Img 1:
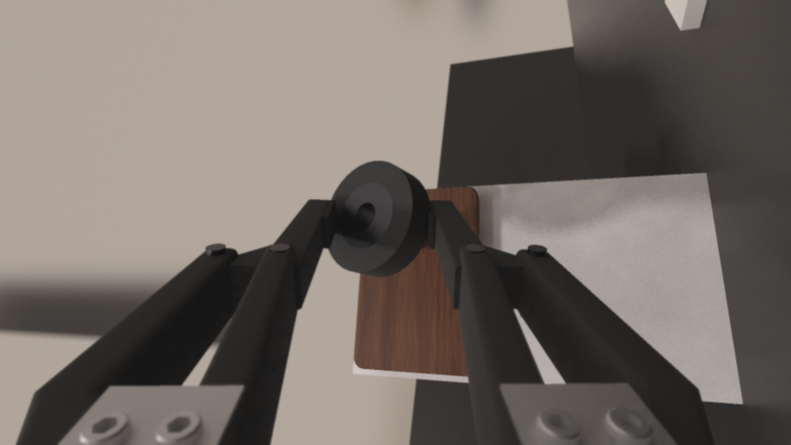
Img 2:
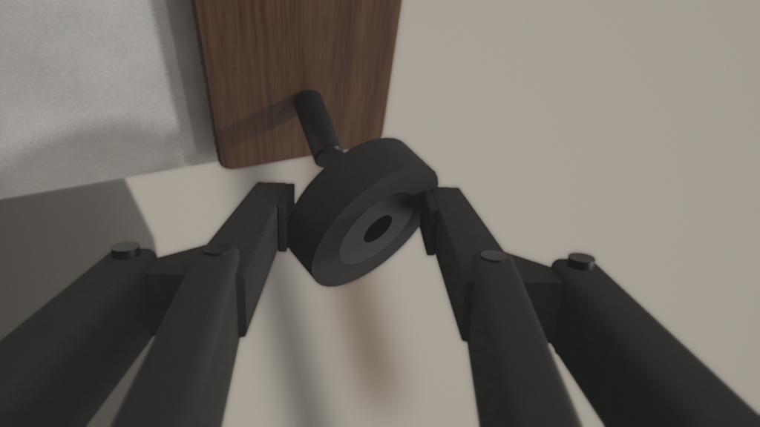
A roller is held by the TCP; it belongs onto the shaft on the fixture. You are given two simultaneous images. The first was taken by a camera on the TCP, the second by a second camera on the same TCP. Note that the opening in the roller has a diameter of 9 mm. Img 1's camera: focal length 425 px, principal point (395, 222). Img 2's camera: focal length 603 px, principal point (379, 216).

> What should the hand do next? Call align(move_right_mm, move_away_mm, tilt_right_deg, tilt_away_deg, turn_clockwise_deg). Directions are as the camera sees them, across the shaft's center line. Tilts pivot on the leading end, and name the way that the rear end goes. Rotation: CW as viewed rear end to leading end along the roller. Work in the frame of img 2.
align(-1.0, 2.9, -19, -6, 0)
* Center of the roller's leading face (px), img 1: (386, 223)
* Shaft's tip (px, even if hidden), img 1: (400, 227)
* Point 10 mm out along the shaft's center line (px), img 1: (392, 220)
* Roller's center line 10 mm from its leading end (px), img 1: (368, 216)
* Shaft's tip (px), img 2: (329, 158)
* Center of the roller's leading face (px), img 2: (349, 198)
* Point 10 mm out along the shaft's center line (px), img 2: (340, 185)
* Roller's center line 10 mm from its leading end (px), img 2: (373, 224)
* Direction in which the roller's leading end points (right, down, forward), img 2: [-0.63, -0.65, 0.42]
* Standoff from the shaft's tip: 17.1 mm
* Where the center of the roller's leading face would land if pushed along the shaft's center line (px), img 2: (330, 151)
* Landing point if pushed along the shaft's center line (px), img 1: (399, 234)
